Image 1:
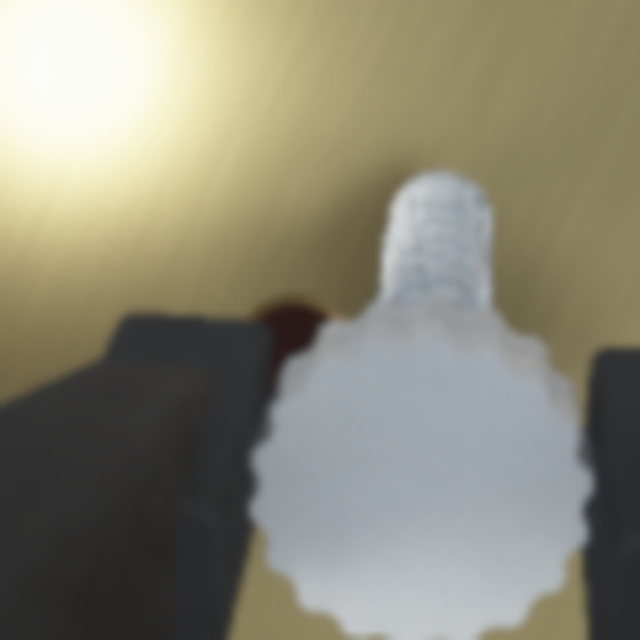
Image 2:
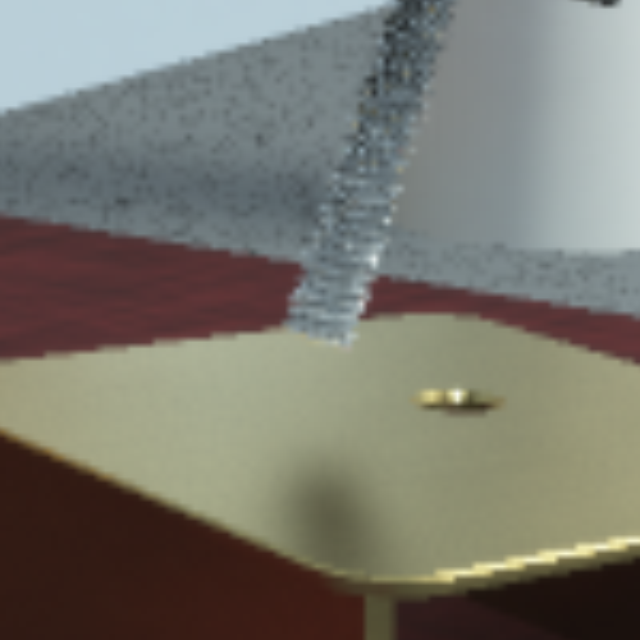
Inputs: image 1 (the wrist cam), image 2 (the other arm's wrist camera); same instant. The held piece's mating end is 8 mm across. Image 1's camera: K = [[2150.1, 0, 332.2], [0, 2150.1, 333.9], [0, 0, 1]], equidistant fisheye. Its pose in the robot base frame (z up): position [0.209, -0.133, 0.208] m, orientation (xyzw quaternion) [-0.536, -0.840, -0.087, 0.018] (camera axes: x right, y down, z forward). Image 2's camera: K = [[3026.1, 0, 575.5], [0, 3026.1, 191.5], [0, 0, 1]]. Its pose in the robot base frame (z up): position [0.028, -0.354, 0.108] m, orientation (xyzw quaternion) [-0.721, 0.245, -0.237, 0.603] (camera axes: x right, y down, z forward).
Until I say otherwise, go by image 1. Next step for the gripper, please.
Tilt the held piece's rear end 10.8° to the right and 12.5° toward the top of the picture, pivoting on its tip. Shift the held piece 11 mm to the left and 12 mm toward the bottom of the picture. Then guide it straight in.
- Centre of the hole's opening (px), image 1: (295, 354)
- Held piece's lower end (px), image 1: (441, 217)
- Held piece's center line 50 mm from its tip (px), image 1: (422, 468)
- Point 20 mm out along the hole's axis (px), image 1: (324, 391)
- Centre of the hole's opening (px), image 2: (457, 401)
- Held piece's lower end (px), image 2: (316, 339)
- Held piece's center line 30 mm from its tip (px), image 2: (403, 65)
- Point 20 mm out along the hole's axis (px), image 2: (465, 216)
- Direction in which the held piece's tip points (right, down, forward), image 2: [-0.30, 0.95, 0.03]
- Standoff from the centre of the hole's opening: 7 mm
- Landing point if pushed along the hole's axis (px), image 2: (314, 408)
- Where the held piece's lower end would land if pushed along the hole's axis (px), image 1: (425, 210)
